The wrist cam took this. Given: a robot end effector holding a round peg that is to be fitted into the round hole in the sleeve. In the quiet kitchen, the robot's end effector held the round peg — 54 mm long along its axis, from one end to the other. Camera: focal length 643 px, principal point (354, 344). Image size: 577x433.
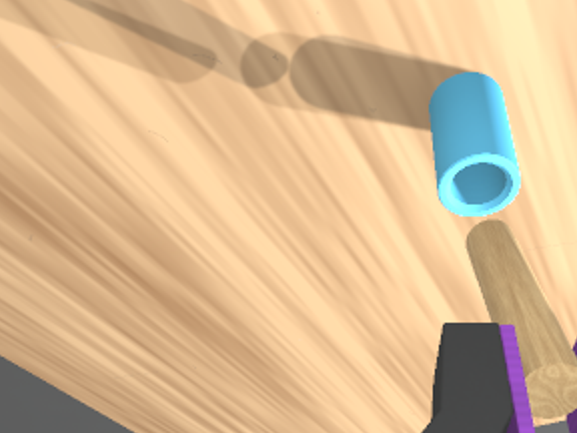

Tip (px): (489, 241)
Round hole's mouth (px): (478, 188)
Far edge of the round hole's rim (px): (482, 207)
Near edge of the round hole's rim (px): (475, 167)
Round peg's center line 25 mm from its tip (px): (513, 297)
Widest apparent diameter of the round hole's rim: 57 px
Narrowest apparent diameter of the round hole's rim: 41 px
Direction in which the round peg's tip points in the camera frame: [0.00, -0.55, 0.83]
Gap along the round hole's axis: 13.9 mm
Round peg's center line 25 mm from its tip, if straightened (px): (504, 333)
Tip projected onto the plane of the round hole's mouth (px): (482, 198)
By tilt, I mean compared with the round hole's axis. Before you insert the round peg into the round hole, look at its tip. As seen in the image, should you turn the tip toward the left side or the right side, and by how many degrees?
The right side, 6 degrees
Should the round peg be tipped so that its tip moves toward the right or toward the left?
Its tip should move toward the right.
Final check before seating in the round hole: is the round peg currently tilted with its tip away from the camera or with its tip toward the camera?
It is tilted with its tip 21° away from the camera.
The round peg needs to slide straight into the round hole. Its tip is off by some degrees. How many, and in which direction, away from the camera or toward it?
21 degrees, away from the camera.
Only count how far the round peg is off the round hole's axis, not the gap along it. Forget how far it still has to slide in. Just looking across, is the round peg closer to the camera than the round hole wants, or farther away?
farther away
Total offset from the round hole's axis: 3.3 mm
